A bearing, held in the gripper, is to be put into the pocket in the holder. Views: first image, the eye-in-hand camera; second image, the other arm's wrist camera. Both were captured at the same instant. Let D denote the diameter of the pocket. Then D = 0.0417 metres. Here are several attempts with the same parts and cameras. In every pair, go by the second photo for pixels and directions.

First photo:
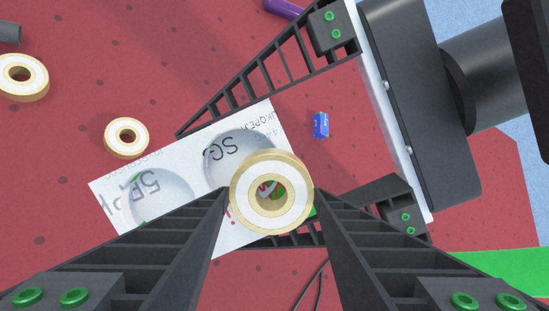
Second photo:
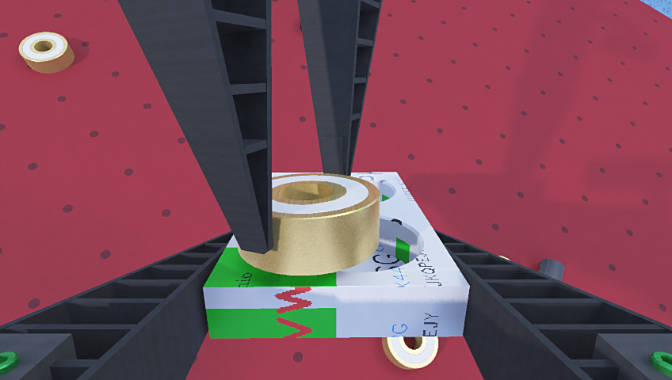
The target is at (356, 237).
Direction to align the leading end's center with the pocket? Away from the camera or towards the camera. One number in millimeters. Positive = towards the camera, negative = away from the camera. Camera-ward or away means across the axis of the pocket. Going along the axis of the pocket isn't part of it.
-11.1
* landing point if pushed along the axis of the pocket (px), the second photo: (309, 253)
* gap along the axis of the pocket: 4.7 mm

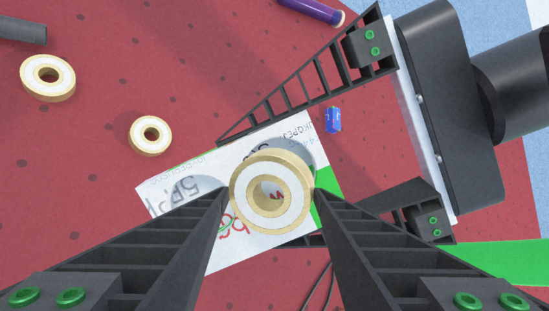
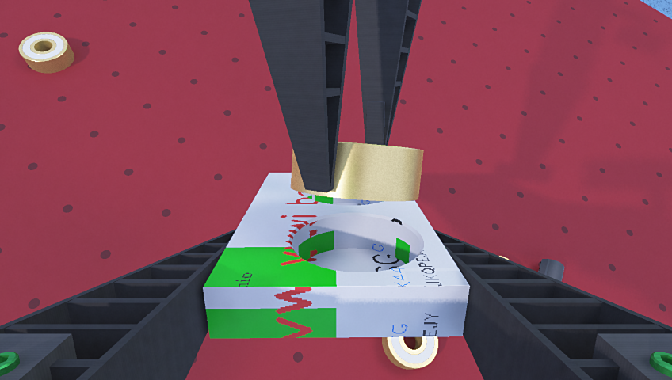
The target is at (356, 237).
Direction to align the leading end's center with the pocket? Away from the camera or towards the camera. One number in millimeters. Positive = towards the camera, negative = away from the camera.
2.8
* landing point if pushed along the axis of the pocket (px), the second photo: (353, 233)
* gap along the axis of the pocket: 14.7 mm

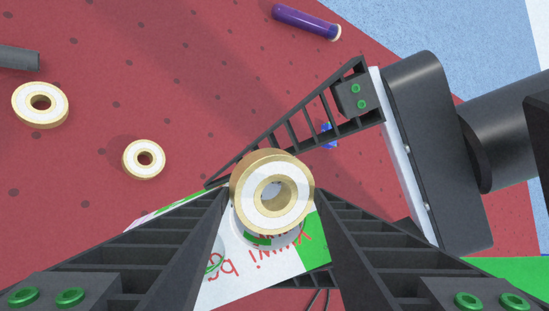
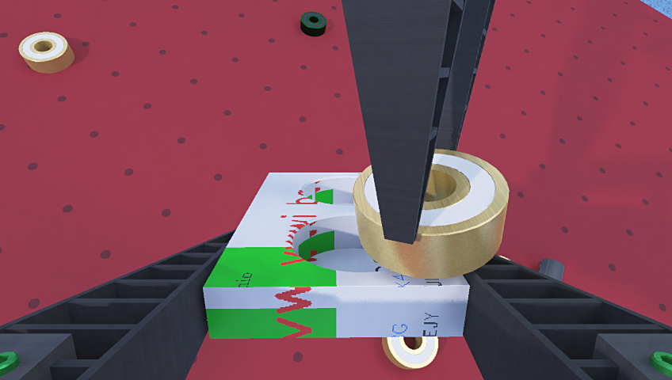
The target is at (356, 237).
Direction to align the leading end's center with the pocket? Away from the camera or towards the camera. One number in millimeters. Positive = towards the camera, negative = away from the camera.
-5.8
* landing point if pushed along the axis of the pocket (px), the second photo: (424, 250)
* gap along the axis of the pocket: 8.2 mm

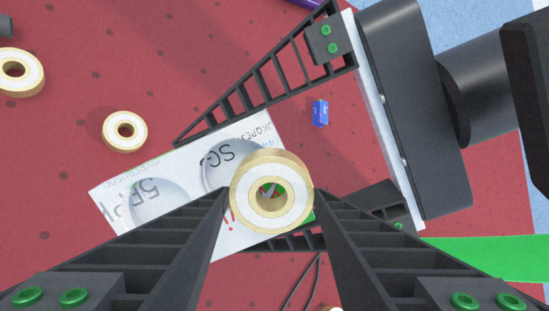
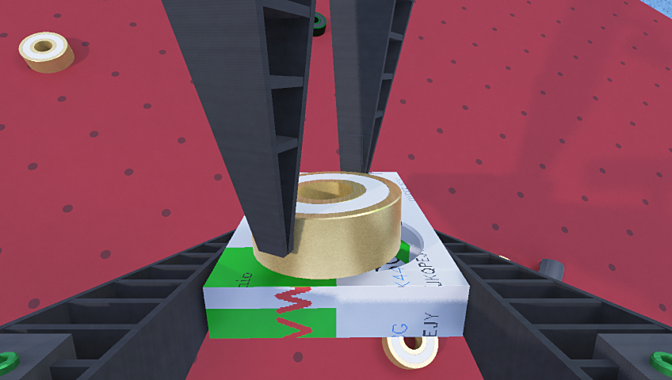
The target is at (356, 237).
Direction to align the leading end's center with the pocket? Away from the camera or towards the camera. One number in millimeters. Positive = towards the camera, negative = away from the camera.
-15.8
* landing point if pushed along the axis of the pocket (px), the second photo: (327, 261)
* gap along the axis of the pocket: 6.5 mm

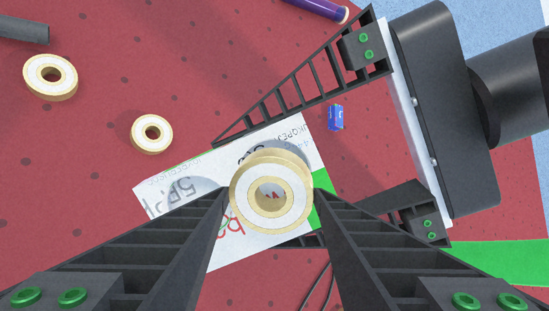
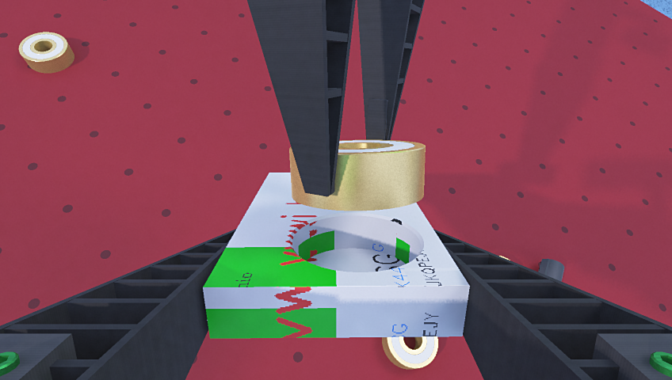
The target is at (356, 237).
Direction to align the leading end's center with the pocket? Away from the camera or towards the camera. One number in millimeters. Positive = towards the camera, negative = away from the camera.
0.0
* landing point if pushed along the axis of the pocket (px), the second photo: (356, 237)
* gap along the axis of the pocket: 15.3 mm
